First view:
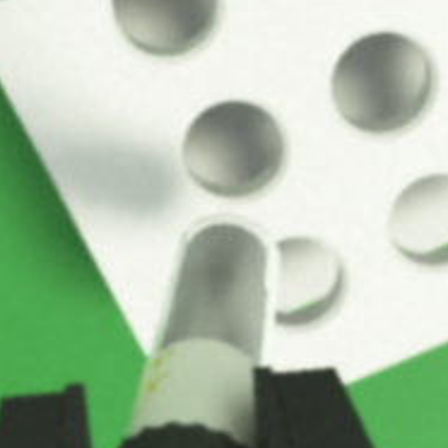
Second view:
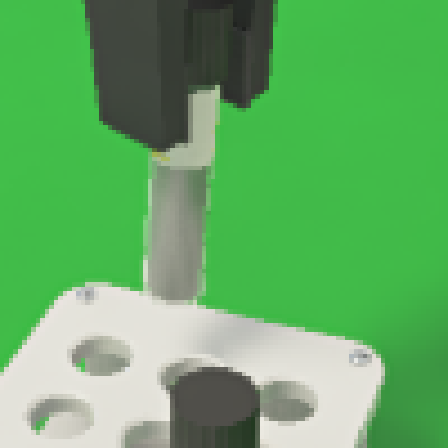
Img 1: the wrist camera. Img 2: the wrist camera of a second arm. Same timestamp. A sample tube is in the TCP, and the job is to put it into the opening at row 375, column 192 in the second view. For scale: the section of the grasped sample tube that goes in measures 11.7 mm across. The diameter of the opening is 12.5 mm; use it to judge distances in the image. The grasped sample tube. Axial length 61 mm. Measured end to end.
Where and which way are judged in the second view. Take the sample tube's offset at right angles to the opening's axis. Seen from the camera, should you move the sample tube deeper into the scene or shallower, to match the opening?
Shallower

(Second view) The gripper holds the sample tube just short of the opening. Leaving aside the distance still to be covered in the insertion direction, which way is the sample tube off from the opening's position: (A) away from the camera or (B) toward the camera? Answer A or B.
A

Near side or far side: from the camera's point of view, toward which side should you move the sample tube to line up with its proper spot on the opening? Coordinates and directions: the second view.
Near side

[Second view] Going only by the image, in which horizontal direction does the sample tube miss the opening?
Leftward

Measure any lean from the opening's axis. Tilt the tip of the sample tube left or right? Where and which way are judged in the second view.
Right

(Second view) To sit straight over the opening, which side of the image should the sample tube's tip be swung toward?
Right

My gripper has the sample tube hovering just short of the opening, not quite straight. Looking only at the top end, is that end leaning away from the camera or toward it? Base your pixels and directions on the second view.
Away from the camera.

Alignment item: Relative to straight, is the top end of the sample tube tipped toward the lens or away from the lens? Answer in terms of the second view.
The top end is tipped 8.2° away from the lens.

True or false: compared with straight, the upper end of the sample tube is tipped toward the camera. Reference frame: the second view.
False
